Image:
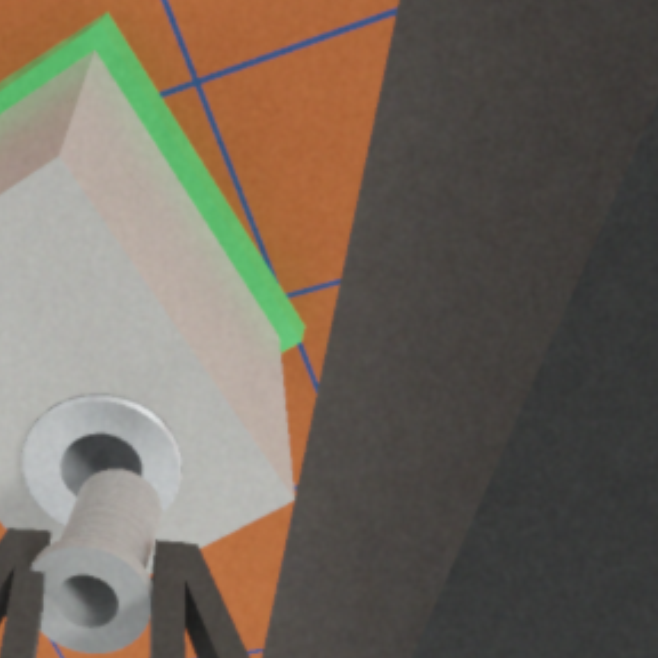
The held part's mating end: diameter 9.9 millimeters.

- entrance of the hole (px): [101, 469]
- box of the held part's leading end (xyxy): [77, 469, 161, 543]
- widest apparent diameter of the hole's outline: 83 px
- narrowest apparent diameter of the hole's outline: 71 px
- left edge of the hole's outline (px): [60, 464]
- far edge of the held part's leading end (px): [114, 542]
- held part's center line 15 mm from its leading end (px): [94, 579]
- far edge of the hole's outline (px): [96, 504]
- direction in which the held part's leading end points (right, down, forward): [0.15, -0.53, 0.83]
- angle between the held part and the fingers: 8 degrees
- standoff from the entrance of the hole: 11.7 mm
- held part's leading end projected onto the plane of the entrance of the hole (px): [125, 456]
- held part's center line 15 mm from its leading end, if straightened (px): [110, 582]
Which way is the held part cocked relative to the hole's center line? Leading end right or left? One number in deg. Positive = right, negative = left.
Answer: 6
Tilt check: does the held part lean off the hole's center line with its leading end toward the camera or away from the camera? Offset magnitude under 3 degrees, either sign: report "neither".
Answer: neither
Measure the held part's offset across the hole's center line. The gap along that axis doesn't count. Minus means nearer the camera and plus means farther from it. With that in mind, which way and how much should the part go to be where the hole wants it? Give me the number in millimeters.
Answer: +2.3 mm
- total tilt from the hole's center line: 6 degrees
